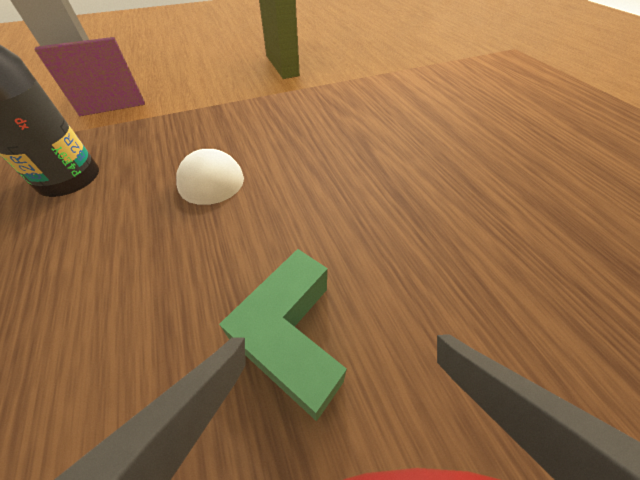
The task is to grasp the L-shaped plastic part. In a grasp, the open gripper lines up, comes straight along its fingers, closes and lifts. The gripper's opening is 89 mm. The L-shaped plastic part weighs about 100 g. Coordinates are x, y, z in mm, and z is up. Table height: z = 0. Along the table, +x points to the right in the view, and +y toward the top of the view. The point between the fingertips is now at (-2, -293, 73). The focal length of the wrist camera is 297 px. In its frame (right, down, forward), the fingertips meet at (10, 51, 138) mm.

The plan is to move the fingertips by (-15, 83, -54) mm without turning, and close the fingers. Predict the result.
It slips out of the fingers as they lift.
